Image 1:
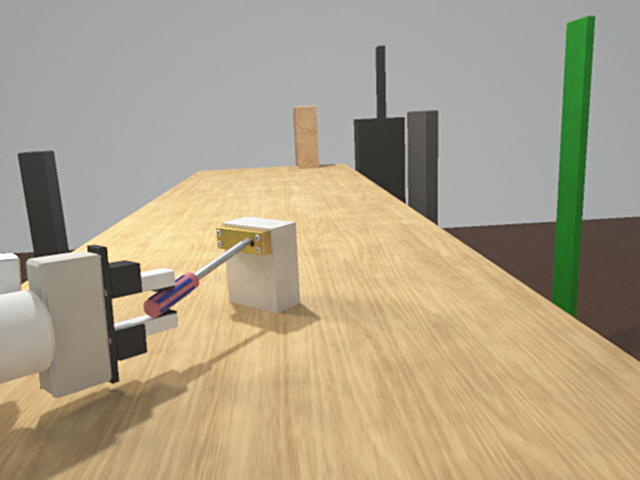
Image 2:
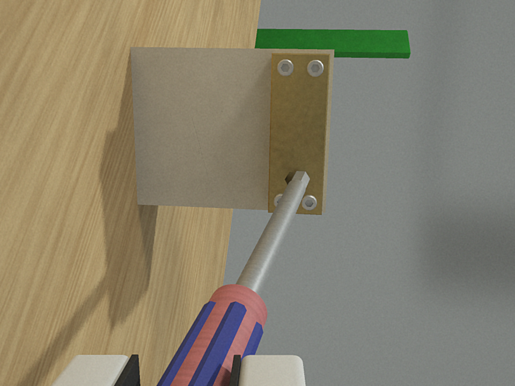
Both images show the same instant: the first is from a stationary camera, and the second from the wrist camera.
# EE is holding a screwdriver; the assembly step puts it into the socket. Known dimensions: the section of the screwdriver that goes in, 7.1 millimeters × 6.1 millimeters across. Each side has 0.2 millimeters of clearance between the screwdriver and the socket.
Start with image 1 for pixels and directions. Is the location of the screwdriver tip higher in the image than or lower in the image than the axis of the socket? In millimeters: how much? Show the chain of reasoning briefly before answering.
Leading end at (248, 241), socket at (251, 243)
Gap along the axis ≈ 3.1 mm
Pushed straight in, it lands at (250, 240)
Its miss has a component of 3.6 px toward the top of the picture
Scale that way ≈ 1.05 px/mm
Offset = 3.6 / 1.05 = 3.4 mm
Answer: Higher, 3.4 mm
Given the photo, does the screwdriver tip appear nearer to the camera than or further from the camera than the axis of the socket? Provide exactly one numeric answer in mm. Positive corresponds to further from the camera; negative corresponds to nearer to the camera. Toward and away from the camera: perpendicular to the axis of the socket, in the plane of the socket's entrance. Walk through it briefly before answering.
Image 1: leading end at (248, 241), socket at (251, 243)
Image 2: leading end at (301, 177), socket at (293, 179)
Let g be the gap along the axis, d the offset away from image 1's camera, and s the offset downward in image 1
s ≈ -3.4 mm
In image 1 it looks 2.7 mm out along the axis: 0.73 g + 0.68 d = 2.7
In image 2 it looks -1.1 mm out along the axis: 0.22 g - 0.91 d + 0.35 s = -1.1
Solving: g = 3.1 mm, d = 0.6 mm
Answer: 0.6
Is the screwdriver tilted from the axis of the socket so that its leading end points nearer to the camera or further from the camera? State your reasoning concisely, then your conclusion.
Leading end at (248, 241)
50 mm back along its center line: (217, 262)
If it were straight, that would be at (207, 252)
The difference has a component of 4.8 px nearer to the camera
At about 0.73 px/mm, that's 4.8 / 0.73 = 6.6 mm
Its back end leans asin(6.6 / 50) = 8° that way, so its leading end points further from the camera
Answer: Further
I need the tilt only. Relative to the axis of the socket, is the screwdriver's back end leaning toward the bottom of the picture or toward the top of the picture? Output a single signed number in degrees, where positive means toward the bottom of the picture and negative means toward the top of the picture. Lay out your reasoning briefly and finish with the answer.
Leading end at (248, 241)
50 mm back along its center line: (217, 262)
If it were straight, that would be at (207, 252)
The difference has a component of 12.3 px toward the bottom of the picture
At about 1.15 px/mm, that's 12.3 / 1.15 = 10.7 mm
Its back end leans asin(10.7 / 50) = 12° that way, so its leading end points toward the top of the picture
Answer: 12
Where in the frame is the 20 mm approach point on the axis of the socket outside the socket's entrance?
(236, 248)
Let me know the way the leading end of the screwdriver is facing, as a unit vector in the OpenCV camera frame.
[0.43, -0.38, 0.82]
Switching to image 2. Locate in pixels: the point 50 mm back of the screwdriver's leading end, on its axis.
(271, 239)
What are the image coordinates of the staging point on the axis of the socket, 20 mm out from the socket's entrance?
(292, 191)
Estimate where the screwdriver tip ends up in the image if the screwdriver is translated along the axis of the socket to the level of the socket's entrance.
(301, 176)
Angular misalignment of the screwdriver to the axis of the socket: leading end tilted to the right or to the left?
Right
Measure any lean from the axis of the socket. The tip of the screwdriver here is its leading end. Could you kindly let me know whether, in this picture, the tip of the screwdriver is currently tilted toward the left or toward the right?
The tip is tilted toward the right.
